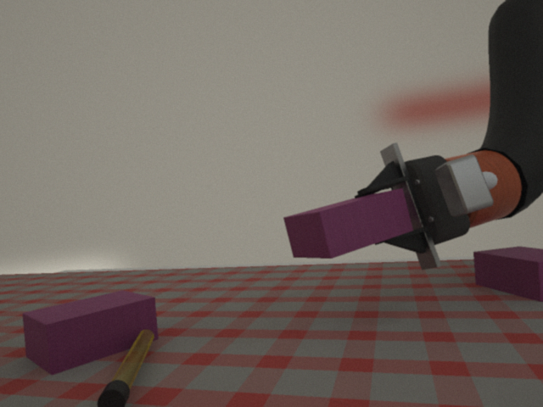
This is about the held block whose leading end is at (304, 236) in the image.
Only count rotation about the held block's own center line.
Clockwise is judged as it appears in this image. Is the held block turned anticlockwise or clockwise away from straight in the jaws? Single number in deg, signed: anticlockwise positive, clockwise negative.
-9
